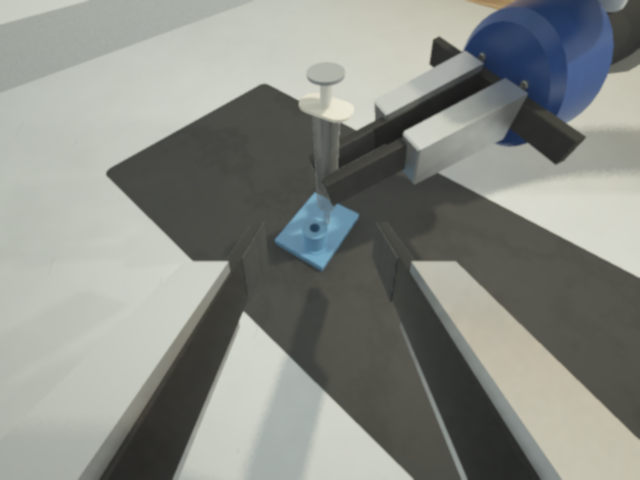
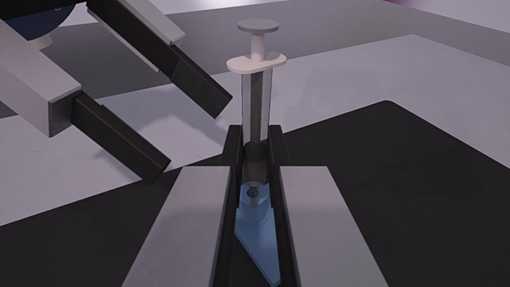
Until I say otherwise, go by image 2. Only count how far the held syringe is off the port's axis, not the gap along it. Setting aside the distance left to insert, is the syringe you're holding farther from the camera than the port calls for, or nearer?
Nearer

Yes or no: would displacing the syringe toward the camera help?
No

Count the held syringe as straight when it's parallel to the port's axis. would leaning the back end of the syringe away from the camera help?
no
